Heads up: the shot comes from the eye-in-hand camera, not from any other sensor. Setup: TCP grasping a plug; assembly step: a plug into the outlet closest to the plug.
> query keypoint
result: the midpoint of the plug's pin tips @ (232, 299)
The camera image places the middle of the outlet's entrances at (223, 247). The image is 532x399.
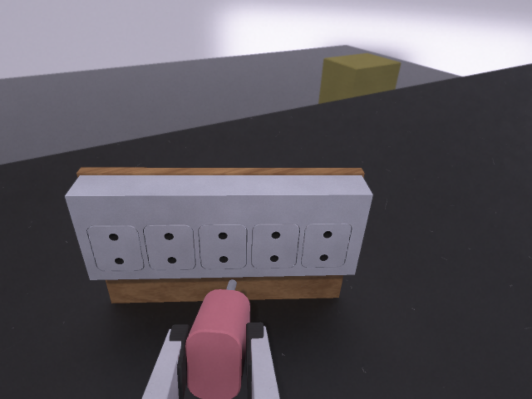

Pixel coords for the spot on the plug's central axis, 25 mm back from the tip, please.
(224, 327)

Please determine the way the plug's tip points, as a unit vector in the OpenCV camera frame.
[0.07, -0.23, 0.97]

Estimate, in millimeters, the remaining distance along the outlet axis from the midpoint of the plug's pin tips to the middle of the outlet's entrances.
40 mm

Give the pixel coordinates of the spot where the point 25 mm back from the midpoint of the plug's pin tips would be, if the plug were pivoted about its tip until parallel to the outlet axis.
(231, 341)

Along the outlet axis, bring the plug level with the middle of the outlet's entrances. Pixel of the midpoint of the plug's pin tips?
(233, 249)

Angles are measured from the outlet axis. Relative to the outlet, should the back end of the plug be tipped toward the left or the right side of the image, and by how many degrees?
Toward the right side, 9 degrees

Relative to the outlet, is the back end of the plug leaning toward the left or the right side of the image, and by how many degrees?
Toward the left side, 9 degrees

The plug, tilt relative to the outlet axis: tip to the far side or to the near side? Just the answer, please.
far side

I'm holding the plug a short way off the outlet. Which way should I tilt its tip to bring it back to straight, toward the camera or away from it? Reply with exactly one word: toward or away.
toward

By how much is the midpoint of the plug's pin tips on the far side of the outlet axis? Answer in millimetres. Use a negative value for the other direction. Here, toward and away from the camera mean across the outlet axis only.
1
